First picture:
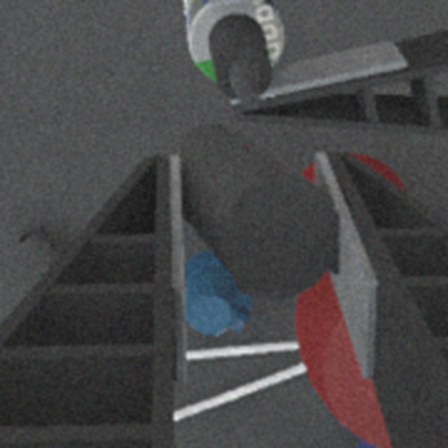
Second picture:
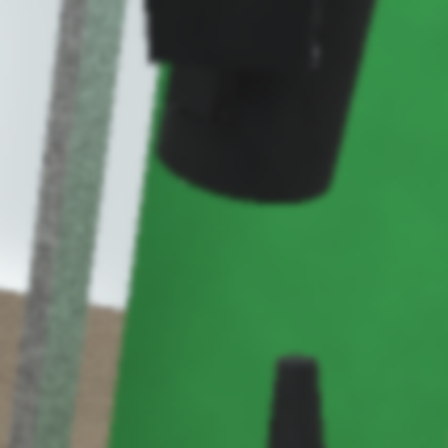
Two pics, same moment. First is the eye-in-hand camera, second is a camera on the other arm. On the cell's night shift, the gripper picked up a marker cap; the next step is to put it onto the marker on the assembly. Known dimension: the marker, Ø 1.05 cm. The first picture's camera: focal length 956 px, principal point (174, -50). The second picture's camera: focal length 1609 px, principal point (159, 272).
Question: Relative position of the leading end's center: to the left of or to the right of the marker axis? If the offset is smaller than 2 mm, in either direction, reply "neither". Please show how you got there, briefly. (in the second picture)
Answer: Leading end at (243, 168), marker at (297, 359)
Gap along the axis ≈ 13.1 mm
Pushed straight on, it lands at (241, 335)
Its miss has a component of 56.1 px to the left
Scale that way ≈ 13.28 px/mm
Offset = 56.1 / 13.28 = 4.2 mm
Answer: Left
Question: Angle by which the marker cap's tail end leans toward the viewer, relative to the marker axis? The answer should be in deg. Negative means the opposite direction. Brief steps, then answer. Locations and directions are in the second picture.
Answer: If it were straight, the marker cap would be seen about 83° from end-on
It's seen about 69° from end-on
Its tail end leans 83 - 69 = 14° toward the viewer, so its leading end points away from the viewer
Answer: 14
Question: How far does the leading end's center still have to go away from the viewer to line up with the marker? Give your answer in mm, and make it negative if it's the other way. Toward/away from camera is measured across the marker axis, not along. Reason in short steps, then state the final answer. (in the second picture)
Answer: The second picture: leading end at (243, 168), marker at (297, 359)
The first picture: leading end at (210, 172), marker at (250, 100)
Let g be the gap along the axis, d the offset away from the second picture's camera, and s the offset to the right in the second picture
s ≈ -4.2 mm
In the second picture it looks 14.5 mm out along the axis: 0.97 g + 0.24 d = 14.5
In the first picture it looks -7.7 mm across the axis (right is positive): -1.0 d + 0.07 s = -7.7
Solving: g = 13.1 mm, d = 7.4 mm
Answer: -7.4
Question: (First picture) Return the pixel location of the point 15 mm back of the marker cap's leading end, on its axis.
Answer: (241, 200)
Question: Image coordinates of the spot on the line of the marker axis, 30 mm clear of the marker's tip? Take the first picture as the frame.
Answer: (272, 197)
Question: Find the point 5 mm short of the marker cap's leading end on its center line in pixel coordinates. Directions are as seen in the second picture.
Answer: (256, 107)
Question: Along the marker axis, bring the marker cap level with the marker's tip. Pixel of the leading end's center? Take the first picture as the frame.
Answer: (206, 132)
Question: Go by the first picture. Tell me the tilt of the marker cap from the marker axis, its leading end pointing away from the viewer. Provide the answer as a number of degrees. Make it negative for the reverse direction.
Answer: 11
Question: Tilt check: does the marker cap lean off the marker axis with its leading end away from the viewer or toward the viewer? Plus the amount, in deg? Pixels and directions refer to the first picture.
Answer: 11° away
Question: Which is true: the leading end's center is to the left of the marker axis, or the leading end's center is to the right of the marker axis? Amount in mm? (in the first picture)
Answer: 7.5 mm left
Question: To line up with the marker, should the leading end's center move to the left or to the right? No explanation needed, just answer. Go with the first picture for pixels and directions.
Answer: Right
